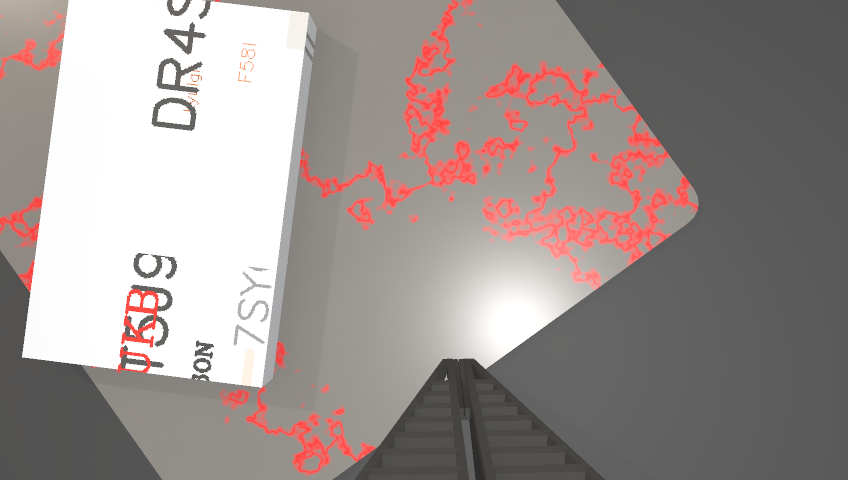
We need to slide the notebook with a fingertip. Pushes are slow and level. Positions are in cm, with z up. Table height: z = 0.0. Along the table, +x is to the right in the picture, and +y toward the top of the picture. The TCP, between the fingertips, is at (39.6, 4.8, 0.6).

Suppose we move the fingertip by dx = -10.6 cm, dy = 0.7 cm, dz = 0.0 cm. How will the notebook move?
It slides, and turns clockwise by about 25° (seen from above).

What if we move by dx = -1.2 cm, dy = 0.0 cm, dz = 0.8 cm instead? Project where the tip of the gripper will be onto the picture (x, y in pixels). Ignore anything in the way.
(424, 369)

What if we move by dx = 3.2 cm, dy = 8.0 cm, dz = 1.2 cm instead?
(554, 135)

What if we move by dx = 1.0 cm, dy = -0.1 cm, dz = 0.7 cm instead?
(487, 370)
